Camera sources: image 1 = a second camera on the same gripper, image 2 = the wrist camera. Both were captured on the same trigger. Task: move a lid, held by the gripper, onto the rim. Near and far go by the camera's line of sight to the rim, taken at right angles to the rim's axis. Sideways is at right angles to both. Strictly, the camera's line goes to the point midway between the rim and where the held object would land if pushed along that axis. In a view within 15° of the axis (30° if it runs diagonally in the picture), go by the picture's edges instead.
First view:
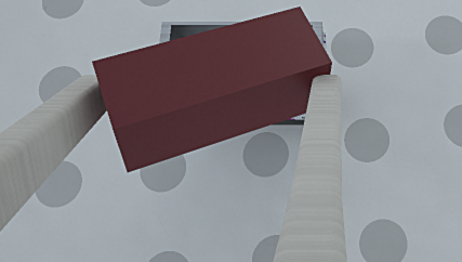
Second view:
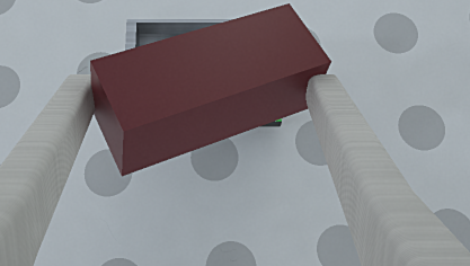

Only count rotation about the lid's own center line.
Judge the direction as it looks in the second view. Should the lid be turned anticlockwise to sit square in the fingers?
no
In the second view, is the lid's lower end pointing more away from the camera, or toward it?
away
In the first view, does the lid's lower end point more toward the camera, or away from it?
away
